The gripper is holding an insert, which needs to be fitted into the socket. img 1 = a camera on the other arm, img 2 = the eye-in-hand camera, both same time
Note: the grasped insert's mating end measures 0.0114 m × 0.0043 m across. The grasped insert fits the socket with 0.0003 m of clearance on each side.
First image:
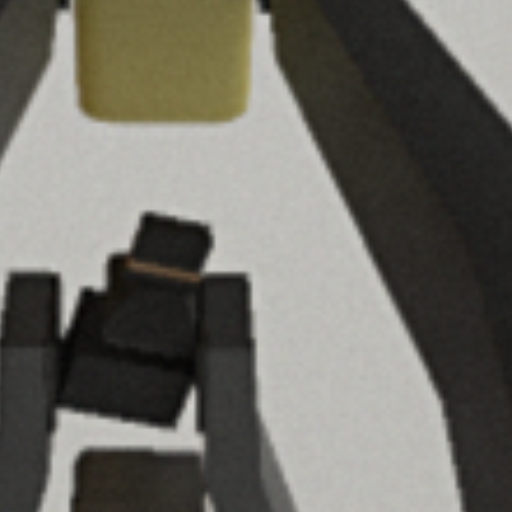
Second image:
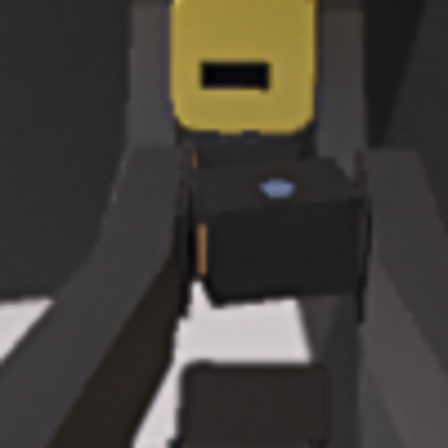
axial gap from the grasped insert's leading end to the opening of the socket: 27.4 mm
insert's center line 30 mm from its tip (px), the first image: [128, 356]
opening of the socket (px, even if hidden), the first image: [172, 78]
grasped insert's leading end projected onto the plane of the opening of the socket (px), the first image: [180, 84]
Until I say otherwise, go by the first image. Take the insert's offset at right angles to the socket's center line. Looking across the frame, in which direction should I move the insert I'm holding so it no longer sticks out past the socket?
To the left.
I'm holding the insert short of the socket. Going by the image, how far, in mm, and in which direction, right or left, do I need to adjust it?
1.1 mm, left
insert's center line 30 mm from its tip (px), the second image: [272, 229]
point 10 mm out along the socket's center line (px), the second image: [233, 96]
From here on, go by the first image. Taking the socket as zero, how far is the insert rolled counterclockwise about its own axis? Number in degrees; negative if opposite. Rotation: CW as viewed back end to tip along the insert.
0
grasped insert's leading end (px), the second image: [222, 145]
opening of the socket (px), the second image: [235, 75]
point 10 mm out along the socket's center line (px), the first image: [172, 132]
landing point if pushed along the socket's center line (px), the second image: [229, 83]
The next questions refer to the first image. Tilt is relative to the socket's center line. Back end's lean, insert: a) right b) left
b
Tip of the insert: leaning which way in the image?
Right
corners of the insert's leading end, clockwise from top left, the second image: [187, 135], [256, 129], [256, 154], [187, 160]
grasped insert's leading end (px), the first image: [178, 226]
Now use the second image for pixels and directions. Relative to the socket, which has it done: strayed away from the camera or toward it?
away
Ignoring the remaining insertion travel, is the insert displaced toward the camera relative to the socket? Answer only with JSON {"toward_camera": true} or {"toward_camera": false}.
{"toward_camera": false}
